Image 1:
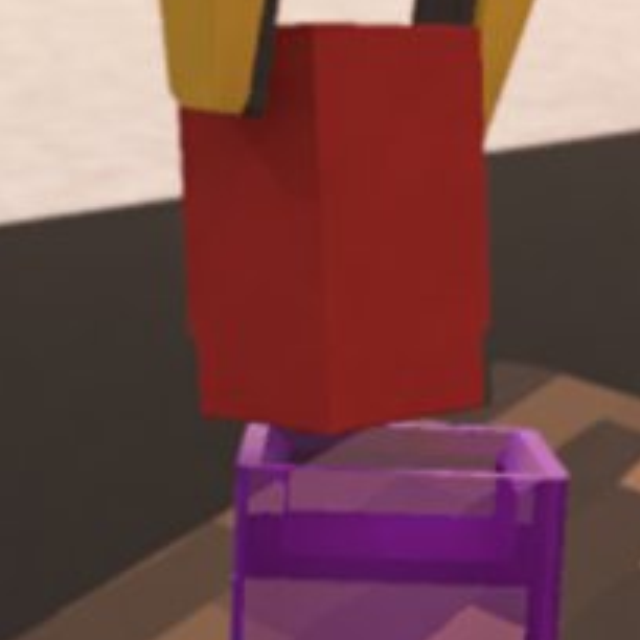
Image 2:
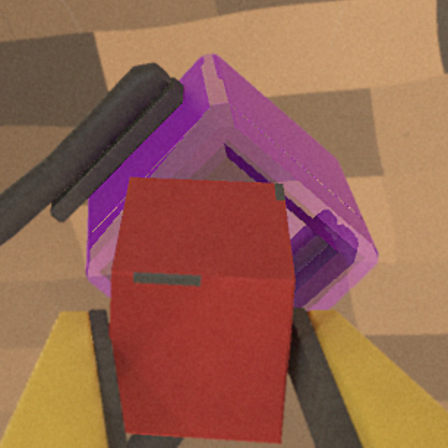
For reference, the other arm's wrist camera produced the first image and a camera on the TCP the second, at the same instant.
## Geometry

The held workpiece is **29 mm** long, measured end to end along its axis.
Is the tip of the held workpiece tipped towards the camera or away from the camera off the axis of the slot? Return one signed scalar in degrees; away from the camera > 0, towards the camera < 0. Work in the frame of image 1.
+1
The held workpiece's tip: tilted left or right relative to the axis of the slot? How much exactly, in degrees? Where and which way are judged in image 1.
Right, 5 deg
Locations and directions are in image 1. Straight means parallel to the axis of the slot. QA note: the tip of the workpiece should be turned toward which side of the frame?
Left
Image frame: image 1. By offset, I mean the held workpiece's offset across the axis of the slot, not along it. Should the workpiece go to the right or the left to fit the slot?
It should go to the right.
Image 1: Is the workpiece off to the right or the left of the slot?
It's off to the left.
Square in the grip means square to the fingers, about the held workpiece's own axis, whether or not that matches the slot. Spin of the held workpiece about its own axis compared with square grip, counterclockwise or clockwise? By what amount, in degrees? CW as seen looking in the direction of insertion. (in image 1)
0 deg
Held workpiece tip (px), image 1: (343, 410)
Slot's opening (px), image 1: (399, 446)
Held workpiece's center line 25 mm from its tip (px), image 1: (329, 80)
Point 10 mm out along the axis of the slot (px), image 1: (406, 317)
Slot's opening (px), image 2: (230, 264)
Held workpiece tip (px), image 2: (201, 250)
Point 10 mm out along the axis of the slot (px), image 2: (238, 302)
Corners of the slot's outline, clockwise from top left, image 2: (228, 162), (340, 258), (232, 360), (122, 270)
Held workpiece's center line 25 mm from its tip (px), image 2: (198, 343)
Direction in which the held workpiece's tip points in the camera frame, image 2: [0.16, -0.37, 0.91]
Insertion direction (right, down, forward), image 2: [0.08, -0.42, 0.90]
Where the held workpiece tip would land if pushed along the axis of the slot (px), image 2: (200, 241)
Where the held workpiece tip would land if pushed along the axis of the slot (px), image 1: (342, 444)
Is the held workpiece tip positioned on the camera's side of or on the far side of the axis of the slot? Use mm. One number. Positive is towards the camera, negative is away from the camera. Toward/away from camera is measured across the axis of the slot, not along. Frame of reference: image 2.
+3.4
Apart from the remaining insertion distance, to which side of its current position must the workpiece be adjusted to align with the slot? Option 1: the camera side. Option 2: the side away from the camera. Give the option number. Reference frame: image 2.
2
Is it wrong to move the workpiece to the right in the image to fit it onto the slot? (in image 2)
No
